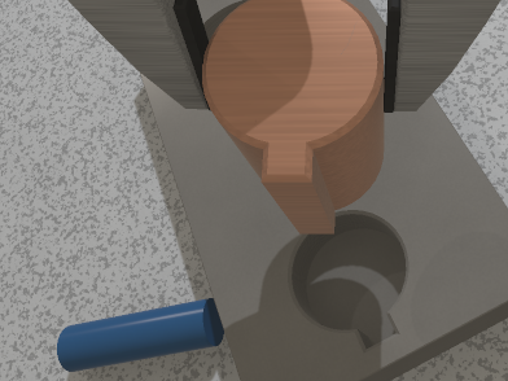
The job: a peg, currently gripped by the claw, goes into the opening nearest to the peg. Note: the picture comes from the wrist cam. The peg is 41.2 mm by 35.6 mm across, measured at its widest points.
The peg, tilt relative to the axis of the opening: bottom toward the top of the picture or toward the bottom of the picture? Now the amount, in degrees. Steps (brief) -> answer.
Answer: Bottom at [320, 151]
50 mm back along its center line: [293, 69]
If it were straight, that would be at [247, 42]
The difference has a component of 29.8 px toward the bottom of the picture
At about 4.1 px/mm, that's 29.8 / 4.1 = 7.3 mm
Its rear end leans asin(7.3 / 50) = 8° that way, so its bottom points toward the top of the picture
=> Up, 8°

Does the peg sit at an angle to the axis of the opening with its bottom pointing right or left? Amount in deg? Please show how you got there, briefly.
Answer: Bottom at [320, 151]
50 mm back along its center line: [293, 69]
If it were straight, that would be at [247, 42]
The difference has a component of 46.3 px right
At about 4.74 px/mm, that's 46.3 / 4.74 = 9.8 mm
Its rear end leans asin(9.8 / 50) = 11° that way, so its bottom points left
=> Left, 11°

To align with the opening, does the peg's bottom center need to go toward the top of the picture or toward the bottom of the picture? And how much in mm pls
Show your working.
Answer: Bottom at [320, 151], opening at [346, 268]
Gap along the axis ≈ 28.4 mm
Pushed straight in, it lands at [346, 190]
Its miss has a component of 78.4 px toward the top of the picture
Scale that way ≈ 3.05 px/mm
Offset = 78.4 / 3.05 = 25.7 mm
=> Down, 25.7 mm

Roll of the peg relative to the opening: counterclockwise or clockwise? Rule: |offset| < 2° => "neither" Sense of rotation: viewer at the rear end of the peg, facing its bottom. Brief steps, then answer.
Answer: Across its bottom, its midline runs from [261, 151] to [379, 150]
Matched to the opening, that would run from [266, 176] to [372, 125]
So it's rolled about 27° clockwise
=> Clockwise
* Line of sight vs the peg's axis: 20°
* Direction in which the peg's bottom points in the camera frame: [0.05, 0.30, 0.95]
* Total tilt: 14°
